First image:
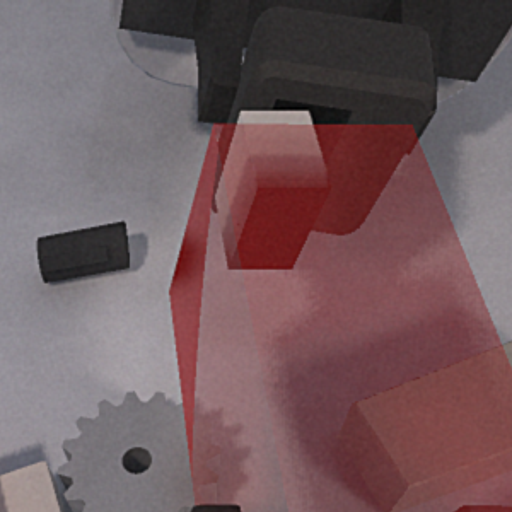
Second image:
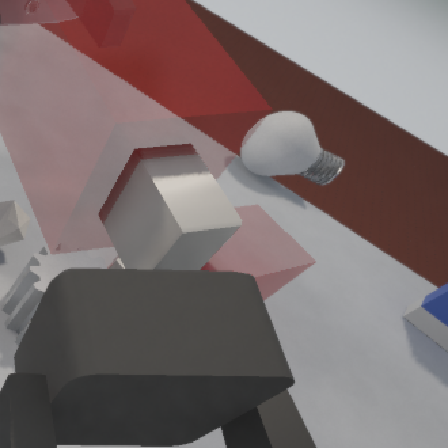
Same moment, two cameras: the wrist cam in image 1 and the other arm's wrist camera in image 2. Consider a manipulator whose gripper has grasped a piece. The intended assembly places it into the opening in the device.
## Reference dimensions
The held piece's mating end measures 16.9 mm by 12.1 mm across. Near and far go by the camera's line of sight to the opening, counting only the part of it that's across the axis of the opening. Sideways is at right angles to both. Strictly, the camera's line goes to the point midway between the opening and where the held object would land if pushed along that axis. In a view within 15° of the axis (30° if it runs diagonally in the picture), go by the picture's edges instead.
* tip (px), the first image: [258, 154]
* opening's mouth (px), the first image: [293, 153]
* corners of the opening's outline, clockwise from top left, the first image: [276, 98], [353, 110], [308, 201], [241, 191]
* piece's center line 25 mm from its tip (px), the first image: [280, 248]
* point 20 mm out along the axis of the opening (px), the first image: [291, 220]
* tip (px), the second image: [186, 259]
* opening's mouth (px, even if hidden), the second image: [141, 313]
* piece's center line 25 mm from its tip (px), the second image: [133, 166]
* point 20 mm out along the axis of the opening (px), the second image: [120, 232]
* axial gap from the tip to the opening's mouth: 9.3 mm
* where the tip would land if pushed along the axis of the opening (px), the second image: [199, 300]
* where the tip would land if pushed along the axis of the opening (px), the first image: [260, 123]
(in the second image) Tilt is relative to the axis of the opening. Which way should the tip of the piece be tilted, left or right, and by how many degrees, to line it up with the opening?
Left, 9 degrees
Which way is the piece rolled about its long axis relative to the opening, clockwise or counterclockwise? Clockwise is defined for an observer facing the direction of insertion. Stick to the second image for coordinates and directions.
counterclockwise
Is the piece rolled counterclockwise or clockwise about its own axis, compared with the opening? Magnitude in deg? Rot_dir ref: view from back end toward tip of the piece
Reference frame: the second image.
2 deg counterclockwise
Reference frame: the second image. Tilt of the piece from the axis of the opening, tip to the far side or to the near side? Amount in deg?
6 deg to the far side
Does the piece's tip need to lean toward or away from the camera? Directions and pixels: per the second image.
It needs to lean toward the camera.
